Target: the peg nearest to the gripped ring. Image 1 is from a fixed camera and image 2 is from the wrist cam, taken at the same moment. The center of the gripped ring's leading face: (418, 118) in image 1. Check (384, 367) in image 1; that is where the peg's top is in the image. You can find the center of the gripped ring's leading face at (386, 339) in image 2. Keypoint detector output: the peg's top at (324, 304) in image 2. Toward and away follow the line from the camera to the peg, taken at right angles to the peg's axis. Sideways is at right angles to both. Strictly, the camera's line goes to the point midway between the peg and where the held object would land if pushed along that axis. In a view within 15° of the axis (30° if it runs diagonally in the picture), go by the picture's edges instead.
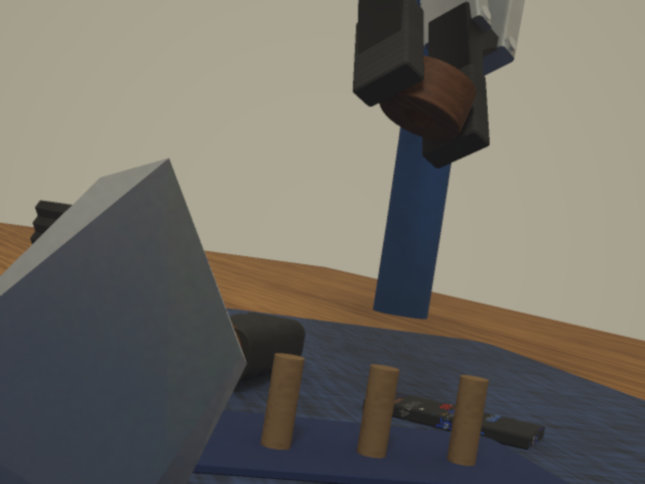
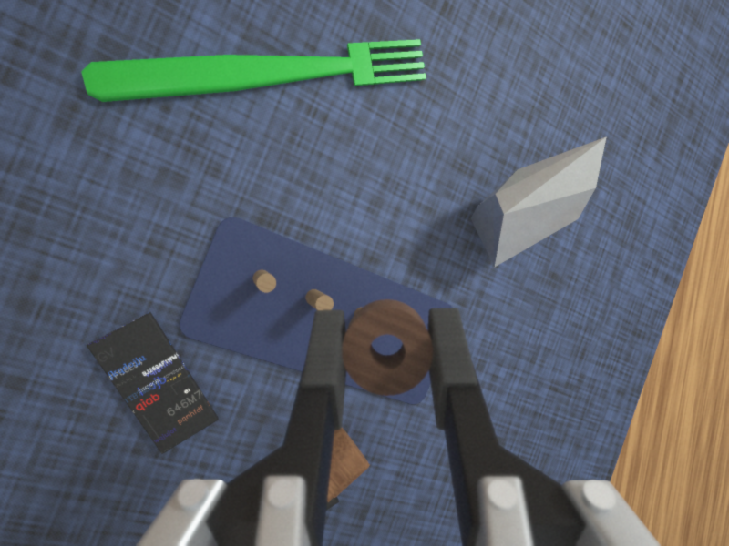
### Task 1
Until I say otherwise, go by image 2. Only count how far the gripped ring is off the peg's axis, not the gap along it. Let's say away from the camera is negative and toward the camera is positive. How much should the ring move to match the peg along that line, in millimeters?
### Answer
+1.9 mm
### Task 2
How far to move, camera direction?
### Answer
1.9 mm toward the camera.
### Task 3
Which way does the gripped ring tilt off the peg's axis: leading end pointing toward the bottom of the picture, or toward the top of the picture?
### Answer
Up
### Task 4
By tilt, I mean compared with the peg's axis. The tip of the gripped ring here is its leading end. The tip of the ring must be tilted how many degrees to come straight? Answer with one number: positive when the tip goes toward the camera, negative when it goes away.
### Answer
+17.2°
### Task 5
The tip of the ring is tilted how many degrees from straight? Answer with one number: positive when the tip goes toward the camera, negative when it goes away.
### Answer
-17.2°
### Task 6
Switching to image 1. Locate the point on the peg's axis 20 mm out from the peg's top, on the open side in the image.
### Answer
(397, 291)
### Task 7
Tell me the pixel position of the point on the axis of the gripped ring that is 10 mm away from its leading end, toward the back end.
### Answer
(433, 85)
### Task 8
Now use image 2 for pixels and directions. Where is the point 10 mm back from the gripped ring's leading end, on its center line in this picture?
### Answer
(387, 350)
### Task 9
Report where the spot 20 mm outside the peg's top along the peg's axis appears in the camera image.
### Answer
(336, 311)
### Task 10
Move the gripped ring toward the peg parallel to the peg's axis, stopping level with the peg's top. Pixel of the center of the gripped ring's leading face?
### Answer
(329, 304)
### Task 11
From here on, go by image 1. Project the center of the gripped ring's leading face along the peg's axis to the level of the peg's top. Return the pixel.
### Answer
(378, 367)
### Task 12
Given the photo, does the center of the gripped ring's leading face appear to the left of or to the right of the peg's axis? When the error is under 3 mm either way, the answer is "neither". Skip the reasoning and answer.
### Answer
neither
